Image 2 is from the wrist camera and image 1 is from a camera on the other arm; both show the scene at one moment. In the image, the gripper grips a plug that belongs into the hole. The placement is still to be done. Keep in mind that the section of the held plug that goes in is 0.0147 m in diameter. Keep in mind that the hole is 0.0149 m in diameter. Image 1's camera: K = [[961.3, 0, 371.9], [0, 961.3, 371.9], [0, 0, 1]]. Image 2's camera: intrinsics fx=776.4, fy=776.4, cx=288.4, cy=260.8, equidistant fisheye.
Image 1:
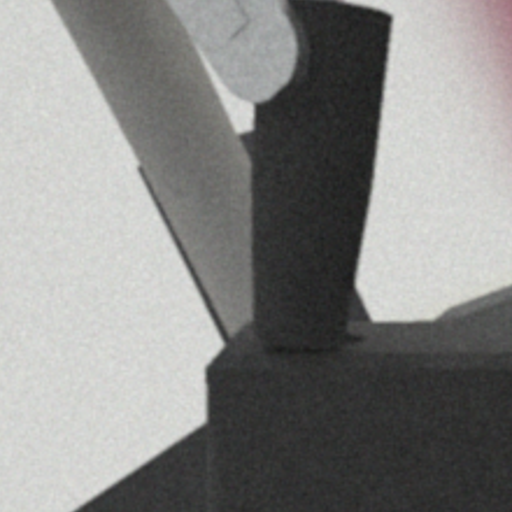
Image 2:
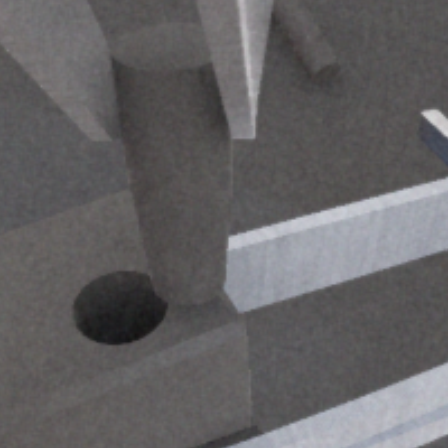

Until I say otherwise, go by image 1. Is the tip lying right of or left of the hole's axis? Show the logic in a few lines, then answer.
Tip at (298, 339), hole at (311, 338)
Gap along the axis ≈ 1.3 mm
Pushed straight in, it lands at (299, 349)
Its miss has a component of 12.8 px left
Scale that way ≈ 7.72 px/mm
Offset = 12.8 / 7.72 = 1.7 mm
So: Left
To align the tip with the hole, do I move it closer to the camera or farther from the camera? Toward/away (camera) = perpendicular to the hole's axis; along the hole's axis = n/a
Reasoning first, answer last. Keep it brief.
Image 1: tip at (298, 339), hole at (311, 338)
Image 2: tip at (188, 280), hole at (119, 306)
Let g be the gap along the axis, d the offset away from image 1's camera, and s the offset to the right in image 1
s ≈ -1.7 mm
In image 1 it looks 0.0 mm out along the axis: 0.99 g + 0.12 d = 0.0
In image 2 it looks 11.2 mm across the axis (right is positive): -0.98 d - 0.2 s = 11.2
Solving: g = 1.3 mm, d = -11.1 mm
So: Farther
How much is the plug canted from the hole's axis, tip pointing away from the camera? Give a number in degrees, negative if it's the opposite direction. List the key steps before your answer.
If it were straight, the plug would be seen about 83° from end-on
It's seen about 79° from end-on
Its back end leans 83 - 79 = 4° closer to the camera, so its tip points farther from the camera
So: 4
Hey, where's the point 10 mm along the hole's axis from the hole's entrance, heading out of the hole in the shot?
(311, 264)
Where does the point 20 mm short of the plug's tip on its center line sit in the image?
(312, 175)
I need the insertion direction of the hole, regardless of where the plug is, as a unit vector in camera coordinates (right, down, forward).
[0.00, 0.99, 0.15]
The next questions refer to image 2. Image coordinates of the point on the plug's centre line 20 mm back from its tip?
(180, 170)
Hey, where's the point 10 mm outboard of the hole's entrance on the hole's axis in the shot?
(108, 260)
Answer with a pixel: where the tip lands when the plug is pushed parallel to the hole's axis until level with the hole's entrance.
(189, 286)
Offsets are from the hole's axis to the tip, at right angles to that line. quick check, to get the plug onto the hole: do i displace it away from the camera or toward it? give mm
toward the camera, 1.4 mm
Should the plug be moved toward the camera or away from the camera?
toward the camera
